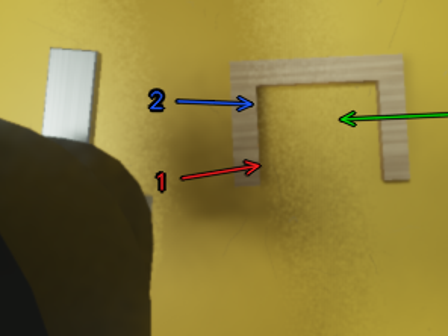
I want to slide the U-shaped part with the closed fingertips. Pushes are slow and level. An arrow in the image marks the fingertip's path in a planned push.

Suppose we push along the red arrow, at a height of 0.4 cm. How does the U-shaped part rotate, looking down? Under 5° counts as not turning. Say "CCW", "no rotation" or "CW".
CCW
